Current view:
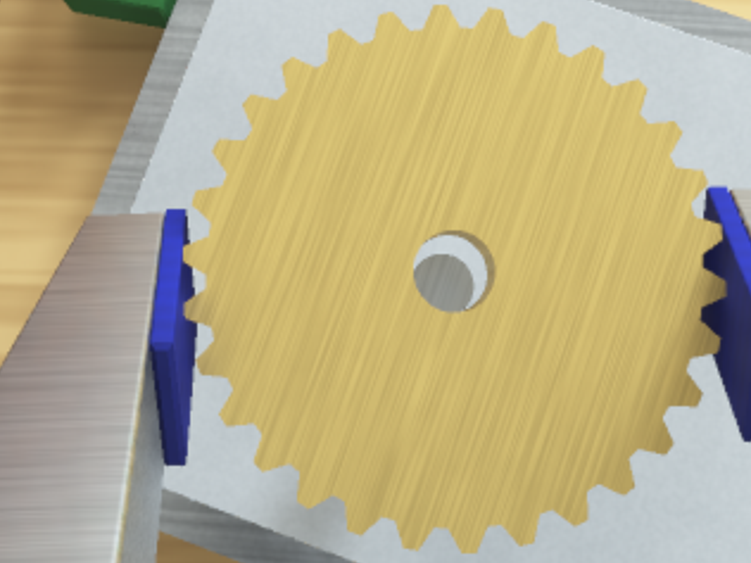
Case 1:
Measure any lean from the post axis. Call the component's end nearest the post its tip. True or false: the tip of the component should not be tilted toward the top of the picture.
True
